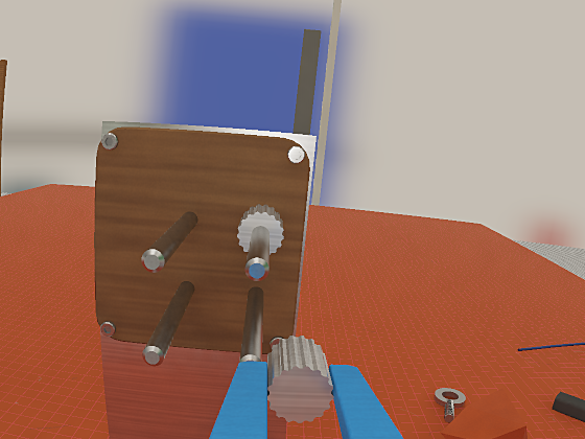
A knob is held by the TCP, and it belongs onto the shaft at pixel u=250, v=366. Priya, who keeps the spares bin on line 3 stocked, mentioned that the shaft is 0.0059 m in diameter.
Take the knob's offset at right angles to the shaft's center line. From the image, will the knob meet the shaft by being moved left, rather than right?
Yes
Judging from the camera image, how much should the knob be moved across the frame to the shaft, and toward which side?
11.7 mm toward the left
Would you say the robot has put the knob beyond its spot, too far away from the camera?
No
